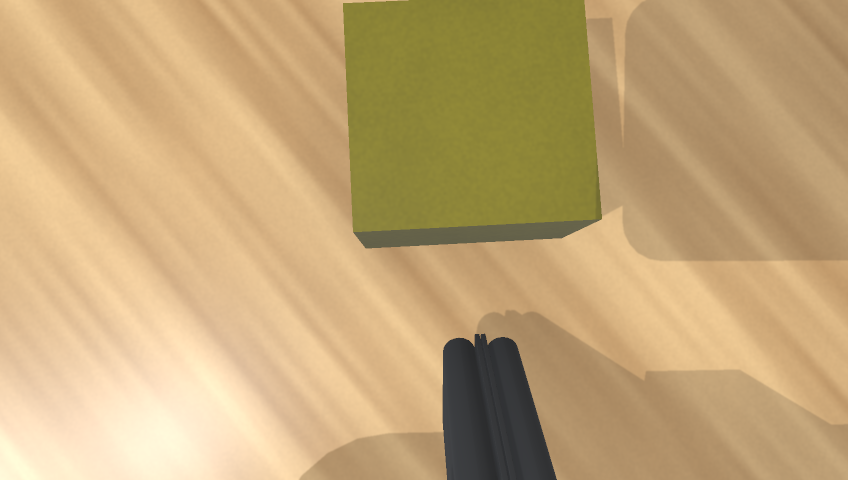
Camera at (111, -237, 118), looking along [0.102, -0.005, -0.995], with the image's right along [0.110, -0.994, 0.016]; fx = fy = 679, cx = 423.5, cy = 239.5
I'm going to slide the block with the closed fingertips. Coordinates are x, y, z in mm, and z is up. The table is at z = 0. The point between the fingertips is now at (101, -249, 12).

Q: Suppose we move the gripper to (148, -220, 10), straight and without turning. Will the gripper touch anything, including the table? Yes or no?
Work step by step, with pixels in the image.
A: Path of the gripper's tip: (478, 382) to (330, 74)
Height above the table: 12 mm to 10 mm
After 18 mm, a finger hits the block at (424, 231).
Answer: Yes

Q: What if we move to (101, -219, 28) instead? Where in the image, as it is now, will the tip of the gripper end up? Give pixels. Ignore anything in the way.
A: (262, 370)

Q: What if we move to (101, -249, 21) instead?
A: (485, 390)

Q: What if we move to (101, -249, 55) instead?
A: (525, 434)
